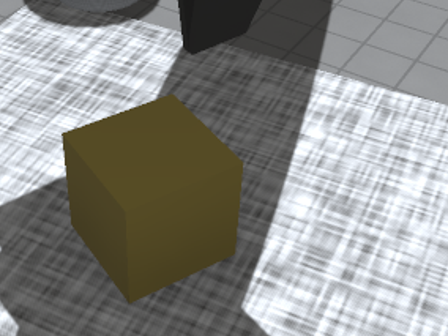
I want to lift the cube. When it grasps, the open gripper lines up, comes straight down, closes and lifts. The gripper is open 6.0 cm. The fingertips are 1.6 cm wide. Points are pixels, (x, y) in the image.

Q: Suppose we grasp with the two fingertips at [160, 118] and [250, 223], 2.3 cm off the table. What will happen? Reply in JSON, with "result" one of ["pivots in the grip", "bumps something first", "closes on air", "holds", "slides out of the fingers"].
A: {"result": "holds"}
